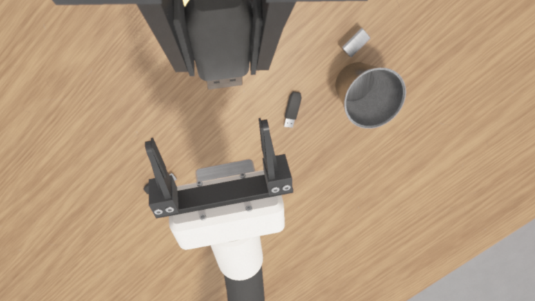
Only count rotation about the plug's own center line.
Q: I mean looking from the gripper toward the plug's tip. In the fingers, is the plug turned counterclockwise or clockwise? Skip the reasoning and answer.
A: Counterclockwise
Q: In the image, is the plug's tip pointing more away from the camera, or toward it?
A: Away
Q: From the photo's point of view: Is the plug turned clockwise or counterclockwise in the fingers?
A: Counterclockwise
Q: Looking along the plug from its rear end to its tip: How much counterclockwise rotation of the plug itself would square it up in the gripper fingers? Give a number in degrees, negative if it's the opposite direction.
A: -6.4
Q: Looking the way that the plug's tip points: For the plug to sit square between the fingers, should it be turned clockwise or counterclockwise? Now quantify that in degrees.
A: Clockwise, 6.4°
